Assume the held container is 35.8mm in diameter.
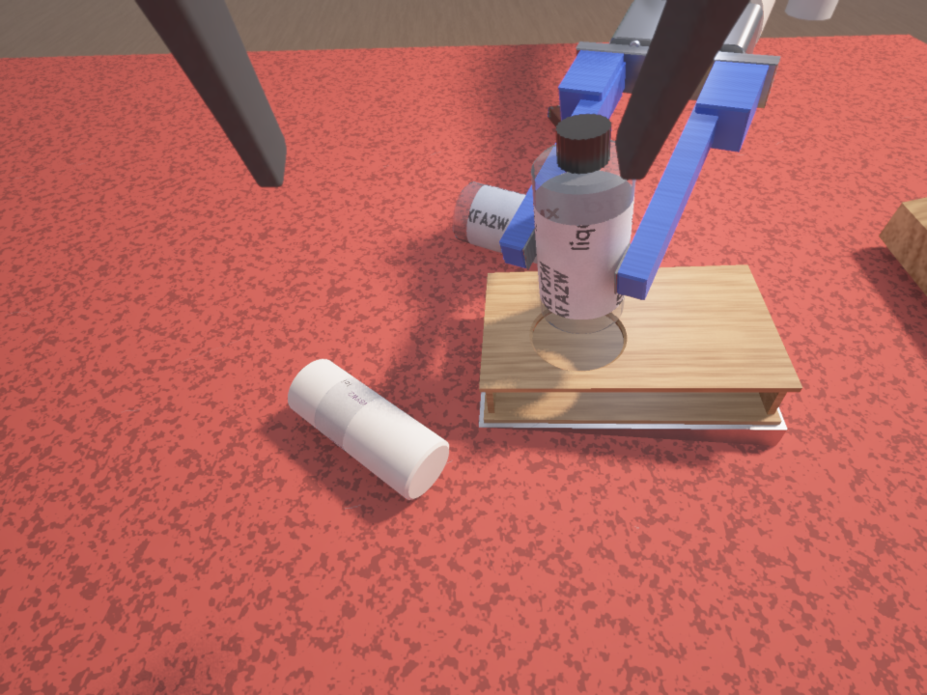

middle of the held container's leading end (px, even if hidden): [581, 307]
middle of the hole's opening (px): [577, 334]
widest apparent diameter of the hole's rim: 92 px
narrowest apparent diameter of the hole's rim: 65 px
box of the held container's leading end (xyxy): [545, 283, 618, 333]
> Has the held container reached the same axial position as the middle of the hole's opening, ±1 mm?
no
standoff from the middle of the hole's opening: 9 mm
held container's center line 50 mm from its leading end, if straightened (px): [589, 210]
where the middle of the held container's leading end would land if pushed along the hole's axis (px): [580, 321]
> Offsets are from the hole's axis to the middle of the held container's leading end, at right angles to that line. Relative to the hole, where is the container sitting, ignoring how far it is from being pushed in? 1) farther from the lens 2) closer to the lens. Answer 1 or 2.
1
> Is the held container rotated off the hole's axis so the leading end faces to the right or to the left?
right
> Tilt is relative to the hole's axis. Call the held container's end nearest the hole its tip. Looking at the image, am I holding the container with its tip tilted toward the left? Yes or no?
No
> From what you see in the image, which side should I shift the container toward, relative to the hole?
The left
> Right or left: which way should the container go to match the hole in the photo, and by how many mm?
Left, 1 mm
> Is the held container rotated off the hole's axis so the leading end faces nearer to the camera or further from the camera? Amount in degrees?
further, 1 degree
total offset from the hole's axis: 8 mm
